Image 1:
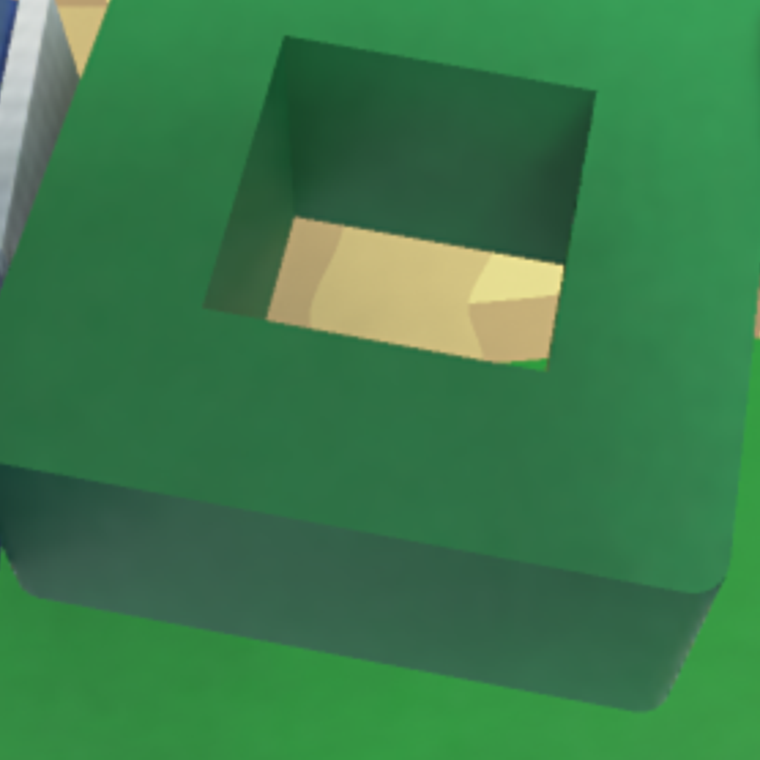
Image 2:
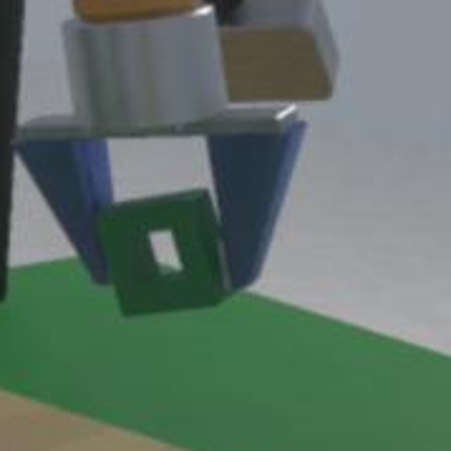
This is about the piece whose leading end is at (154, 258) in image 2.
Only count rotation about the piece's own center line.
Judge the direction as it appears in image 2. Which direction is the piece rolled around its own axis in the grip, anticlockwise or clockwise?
anticlockwise

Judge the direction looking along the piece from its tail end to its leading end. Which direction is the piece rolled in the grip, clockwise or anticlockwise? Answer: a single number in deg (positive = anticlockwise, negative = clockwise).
-9
